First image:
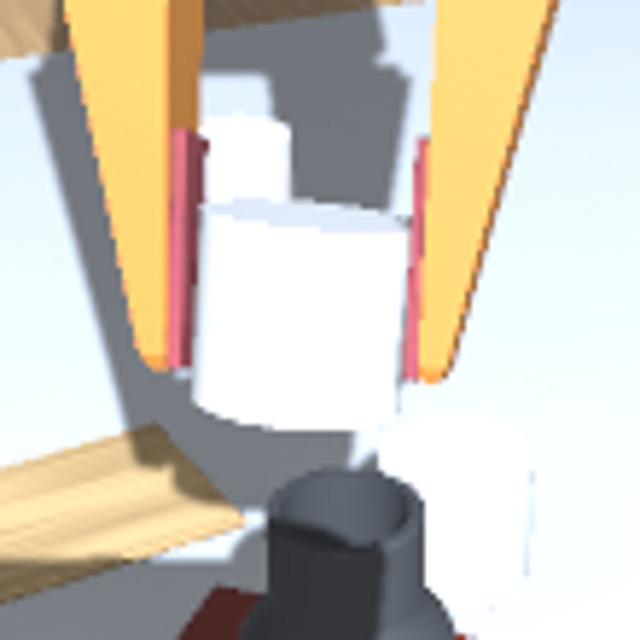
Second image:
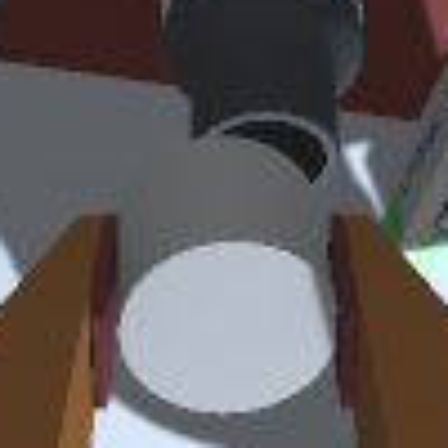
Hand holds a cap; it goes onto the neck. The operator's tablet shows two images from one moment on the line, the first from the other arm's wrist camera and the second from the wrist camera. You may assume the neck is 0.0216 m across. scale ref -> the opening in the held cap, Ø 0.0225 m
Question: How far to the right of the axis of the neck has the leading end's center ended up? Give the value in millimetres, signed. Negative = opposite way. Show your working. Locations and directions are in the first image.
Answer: Leading end at (295, 405), neck at (345, 508)
Gap along the axis ≈ 13.3 mm
Pushed straight on, it lands at (299, 492)
Its miss has a component of 45.6 px to the left
Scale that way ≈ 7.43 px/mm
Offset = 45.6 / 7.43 = 6.1 mm
Final answer: -6.1
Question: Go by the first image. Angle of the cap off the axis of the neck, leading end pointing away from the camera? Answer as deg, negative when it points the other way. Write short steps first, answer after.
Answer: If it were straight, the cap would be seen about 60° from end-on
It's seen about 77° from end-on
Its rear end leans 77 - 60 = 17° further from the camera, so its leading end points nearer to the camera
Final answer: -17
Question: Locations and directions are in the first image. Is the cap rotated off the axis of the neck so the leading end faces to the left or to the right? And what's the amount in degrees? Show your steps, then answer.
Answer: Leading end at (295, 405)
20 mm back along its center line: (307, 248)
If it were straight, that would be at (289, 261)
The difference has a component of 18.5 px to the right
At about 8.04 px/mm, that's 18.5 / 8.04 = 2.3 mm
Its rear end leans asin(2.3 / 20) = 7° that way, so its leading end points to the left
Final answer: Left, 7°
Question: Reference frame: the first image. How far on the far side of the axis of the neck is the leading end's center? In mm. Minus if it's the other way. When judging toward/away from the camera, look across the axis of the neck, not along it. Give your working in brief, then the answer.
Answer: The first image: leading end at (295, 405), neck at (345, 508)
The second image: leading end at (217, 220), neck at (265, 160)
Let g be the gap along the axis, d the offset away from the first image's camera, and s the offset to the right in the first image
s ≈ -6.1 mm
In the first image it looks 13.5 mm out along the axis: 0.84 g + 0.55 d + 0.01 s = 13.5
In the second image it looks 8.0 mm out along the axis: 0.77 g - 0.63 d - 0.09 s = 8.0
Solving: g = 13.3 mm, d = 4.4 mm
Final answer: 4.4
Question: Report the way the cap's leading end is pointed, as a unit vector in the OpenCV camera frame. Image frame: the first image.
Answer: [-0.09, 0.91, 0.40]
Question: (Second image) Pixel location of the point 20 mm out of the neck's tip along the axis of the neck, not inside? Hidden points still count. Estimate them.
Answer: (267, 274)
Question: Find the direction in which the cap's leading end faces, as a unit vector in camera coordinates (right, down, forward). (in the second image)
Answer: [-0.07, -0.55, 0.83]
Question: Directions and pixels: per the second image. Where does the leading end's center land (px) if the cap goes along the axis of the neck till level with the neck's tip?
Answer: (217, 145)
